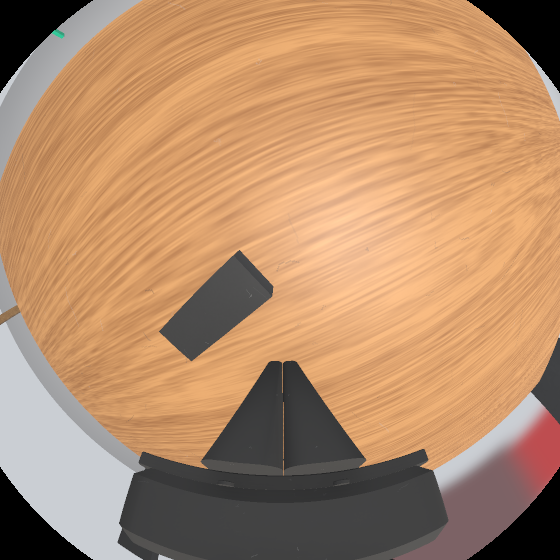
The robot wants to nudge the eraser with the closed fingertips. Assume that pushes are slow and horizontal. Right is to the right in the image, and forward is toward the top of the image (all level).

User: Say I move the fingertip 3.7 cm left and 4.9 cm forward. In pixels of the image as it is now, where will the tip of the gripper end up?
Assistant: (191, 276)

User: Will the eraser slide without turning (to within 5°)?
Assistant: No

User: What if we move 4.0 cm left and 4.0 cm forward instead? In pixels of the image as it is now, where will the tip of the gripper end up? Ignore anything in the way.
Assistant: (189, 295)

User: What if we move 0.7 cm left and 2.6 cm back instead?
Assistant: (270, 404)

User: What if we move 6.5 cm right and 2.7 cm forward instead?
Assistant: (414, 319)
